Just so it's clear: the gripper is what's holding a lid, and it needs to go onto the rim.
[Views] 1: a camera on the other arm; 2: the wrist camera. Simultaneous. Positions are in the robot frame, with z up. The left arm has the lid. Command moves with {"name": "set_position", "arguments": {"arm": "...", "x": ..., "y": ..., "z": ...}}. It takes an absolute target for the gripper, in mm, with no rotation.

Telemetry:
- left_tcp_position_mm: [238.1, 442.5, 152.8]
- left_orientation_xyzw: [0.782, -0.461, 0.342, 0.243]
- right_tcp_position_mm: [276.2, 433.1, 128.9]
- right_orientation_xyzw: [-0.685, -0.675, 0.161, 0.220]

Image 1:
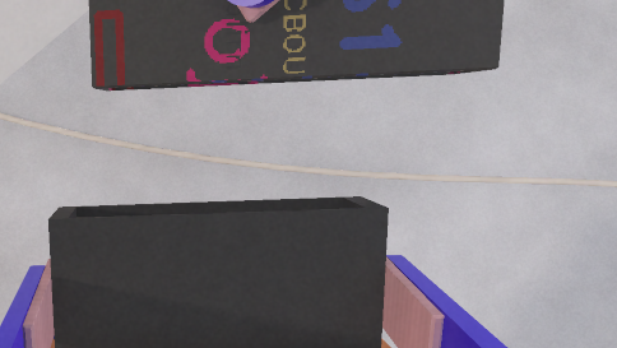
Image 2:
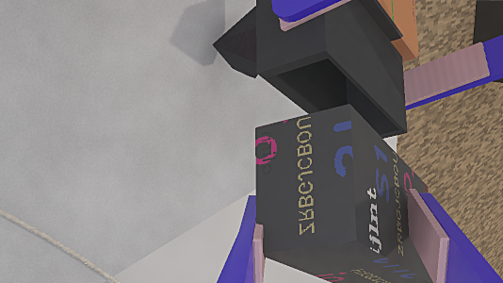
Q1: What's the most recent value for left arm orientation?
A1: [0.782, -0.461, 0.342, 0.243]
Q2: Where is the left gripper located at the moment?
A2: [238.1, 442.5, 152.8]
